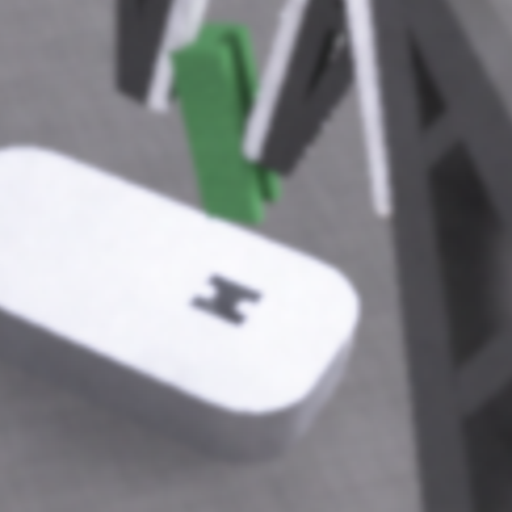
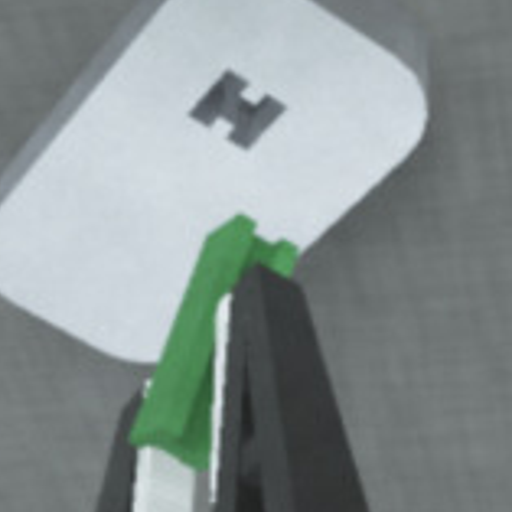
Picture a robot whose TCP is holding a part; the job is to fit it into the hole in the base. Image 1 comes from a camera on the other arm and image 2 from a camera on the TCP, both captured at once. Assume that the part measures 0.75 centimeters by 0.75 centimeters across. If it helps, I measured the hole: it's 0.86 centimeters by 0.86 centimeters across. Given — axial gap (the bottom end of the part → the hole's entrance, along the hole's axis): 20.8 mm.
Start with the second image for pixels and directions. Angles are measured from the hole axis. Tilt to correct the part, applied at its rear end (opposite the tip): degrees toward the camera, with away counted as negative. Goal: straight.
17.1°
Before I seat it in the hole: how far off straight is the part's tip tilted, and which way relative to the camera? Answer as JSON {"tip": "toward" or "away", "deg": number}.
{"tip": "toward", "deg": 17.1}
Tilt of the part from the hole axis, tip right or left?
right
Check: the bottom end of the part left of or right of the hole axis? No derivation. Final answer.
right
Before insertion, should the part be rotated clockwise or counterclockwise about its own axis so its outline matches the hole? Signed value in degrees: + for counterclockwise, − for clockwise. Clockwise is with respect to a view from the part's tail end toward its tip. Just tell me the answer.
-0.3
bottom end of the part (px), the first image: (243, 206)
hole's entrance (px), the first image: (226, 299)
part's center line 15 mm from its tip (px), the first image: (222, 108)
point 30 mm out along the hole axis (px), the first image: (252, 132)
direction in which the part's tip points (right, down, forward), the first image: [0.23, 0.82, 0.52]
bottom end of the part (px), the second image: (252, 240)
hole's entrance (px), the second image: (237, 111)
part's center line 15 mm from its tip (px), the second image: (208, 362)
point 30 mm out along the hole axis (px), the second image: (200, 294)
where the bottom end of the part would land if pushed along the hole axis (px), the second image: (273, 118)
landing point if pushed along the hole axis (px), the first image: (226, 320)
